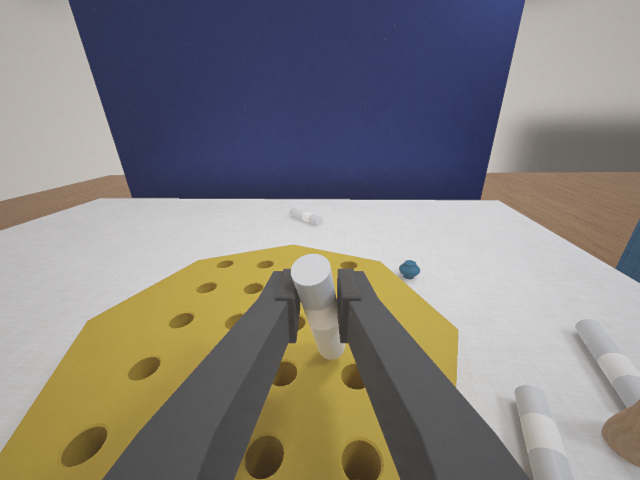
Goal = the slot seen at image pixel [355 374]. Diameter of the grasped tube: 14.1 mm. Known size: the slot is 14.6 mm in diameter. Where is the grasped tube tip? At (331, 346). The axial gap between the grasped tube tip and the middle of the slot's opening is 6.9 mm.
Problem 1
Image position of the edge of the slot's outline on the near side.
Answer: (356, 388)
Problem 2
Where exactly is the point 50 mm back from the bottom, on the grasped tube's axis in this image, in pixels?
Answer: (317, 293)
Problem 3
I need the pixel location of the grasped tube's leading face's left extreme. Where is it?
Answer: (319, 346)
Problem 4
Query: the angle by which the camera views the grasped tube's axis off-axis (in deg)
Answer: 24°
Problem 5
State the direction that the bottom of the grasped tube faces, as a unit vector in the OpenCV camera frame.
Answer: [0.15, 0.70, 0.70]
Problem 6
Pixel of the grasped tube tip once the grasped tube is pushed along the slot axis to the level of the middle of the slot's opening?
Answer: (331, 356)
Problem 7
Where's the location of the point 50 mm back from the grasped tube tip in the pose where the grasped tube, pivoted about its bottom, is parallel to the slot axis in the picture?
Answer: (330, 262)
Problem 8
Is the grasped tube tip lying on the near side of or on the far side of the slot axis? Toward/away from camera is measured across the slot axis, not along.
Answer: far side
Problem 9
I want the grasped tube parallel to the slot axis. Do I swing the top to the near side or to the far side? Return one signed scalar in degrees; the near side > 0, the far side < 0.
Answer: -21
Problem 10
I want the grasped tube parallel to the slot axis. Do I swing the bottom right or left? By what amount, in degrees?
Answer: left, 5°
